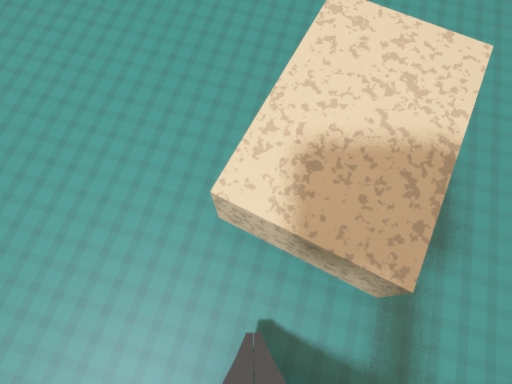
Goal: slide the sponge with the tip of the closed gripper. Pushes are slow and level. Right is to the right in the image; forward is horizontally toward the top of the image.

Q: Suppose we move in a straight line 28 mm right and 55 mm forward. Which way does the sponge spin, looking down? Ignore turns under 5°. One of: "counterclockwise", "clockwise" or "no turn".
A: no turn

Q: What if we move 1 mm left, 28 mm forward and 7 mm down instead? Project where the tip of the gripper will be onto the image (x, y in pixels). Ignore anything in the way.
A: [251, 262]
